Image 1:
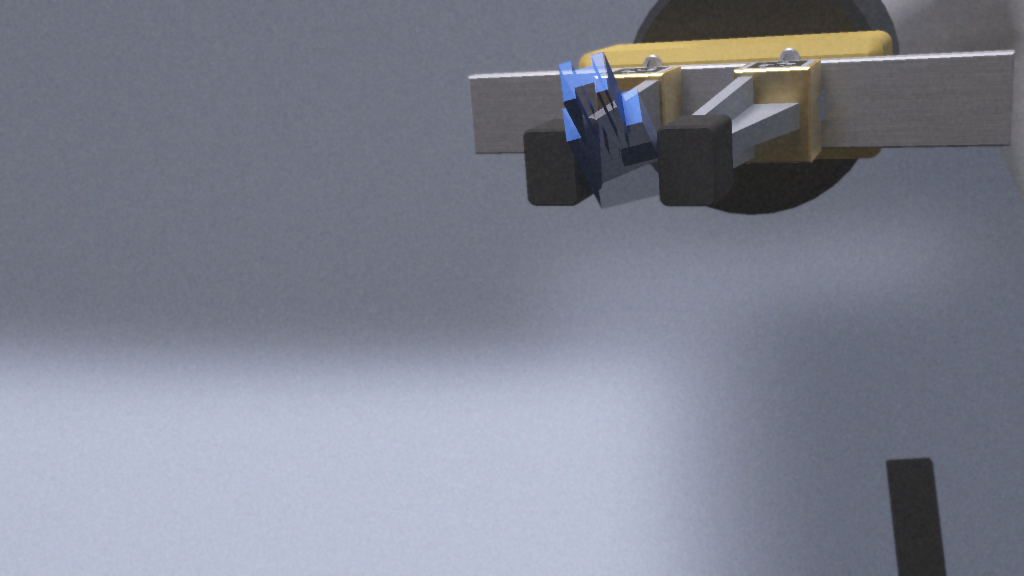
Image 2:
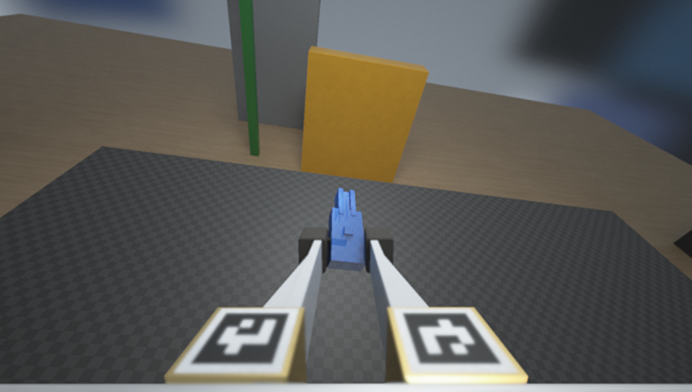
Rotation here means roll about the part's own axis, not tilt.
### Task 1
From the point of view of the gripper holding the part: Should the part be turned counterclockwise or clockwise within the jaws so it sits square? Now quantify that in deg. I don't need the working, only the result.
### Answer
Counterclockwise, 16°

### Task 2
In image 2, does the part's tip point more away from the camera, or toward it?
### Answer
Away

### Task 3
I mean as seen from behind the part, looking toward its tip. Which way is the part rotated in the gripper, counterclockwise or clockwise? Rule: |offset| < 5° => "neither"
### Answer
Clockwise
